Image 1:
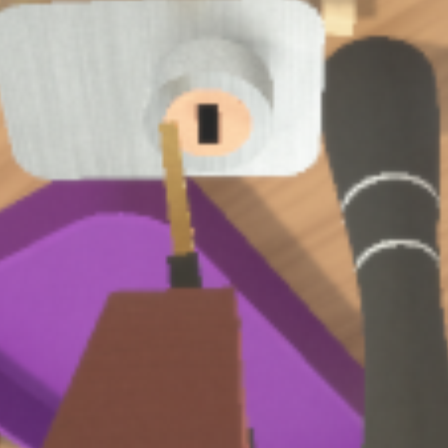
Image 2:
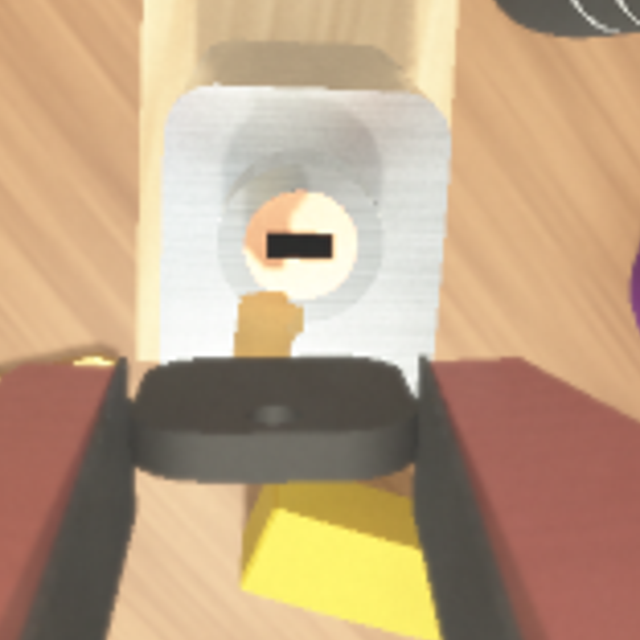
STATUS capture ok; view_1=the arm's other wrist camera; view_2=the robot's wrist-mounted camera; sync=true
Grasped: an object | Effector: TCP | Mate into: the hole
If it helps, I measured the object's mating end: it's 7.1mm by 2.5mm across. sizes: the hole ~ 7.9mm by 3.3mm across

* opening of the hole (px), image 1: [208, 123]
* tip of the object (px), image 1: [169, 127]
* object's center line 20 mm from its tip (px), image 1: [180, 224]
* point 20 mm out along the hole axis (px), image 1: [202, 217]
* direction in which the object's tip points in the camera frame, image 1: [-0.15, -0.80, 0.58]
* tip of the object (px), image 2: [272, 301]
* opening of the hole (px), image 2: [300, 245]
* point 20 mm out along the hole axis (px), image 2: [305, 304]
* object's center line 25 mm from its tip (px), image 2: [273, 356]
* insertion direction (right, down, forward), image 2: [0.03, -0.12, 0.99]
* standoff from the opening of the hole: 4 mm
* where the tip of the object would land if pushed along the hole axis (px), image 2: [272, 288]
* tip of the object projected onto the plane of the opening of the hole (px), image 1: [171, 108]

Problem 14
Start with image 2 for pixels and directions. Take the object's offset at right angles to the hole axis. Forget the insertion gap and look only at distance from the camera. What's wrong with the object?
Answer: Too far from the camera.

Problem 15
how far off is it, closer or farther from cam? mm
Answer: farther, 5 mm

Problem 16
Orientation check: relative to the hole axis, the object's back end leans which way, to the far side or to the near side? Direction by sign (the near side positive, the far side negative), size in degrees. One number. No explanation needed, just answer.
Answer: 8

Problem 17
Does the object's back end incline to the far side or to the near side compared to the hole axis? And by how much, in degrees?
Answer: near side, 8 deg

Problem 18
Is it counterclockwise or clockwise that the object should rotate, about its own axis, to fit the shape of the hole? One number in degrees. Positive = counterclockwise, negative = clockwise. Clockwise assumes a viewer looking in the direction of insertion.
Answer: -3

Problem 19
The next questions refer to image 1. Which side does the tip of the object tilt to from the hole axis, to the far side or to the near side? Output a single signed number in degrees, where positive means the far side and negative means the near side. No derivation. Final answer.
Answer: 1
